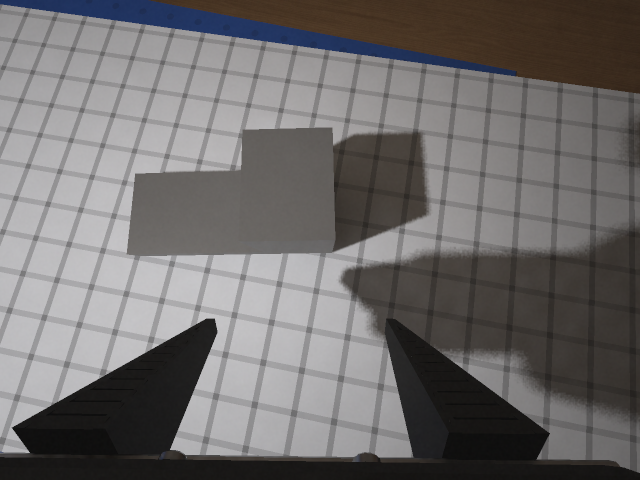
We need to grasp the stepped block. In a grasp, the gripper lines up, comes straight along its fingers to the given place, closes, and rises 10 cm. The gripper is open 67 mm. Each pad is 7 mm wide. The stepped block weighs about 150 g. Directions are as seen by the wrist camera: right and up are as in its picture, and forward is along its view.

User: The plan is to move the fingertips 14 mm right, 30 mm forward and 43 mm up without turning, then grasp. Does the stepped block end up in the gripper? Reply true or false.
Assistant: false

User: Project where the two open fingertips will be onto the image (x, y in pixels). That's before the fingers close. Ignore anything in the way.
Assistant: [267, 222] and [396, 221]

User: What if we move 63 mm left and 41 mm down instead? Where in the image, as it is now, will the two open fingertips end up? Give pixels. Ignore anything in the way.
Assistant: [59, 427] and [225, 429]

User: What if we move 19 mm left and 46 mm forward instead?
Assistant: [217, 297] and [331, 297]

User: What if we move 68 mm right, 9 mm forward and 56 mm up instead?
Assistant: [381, 189] and [538, 187]

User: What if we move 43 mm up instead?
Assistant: [216, 216] and [385, 215]
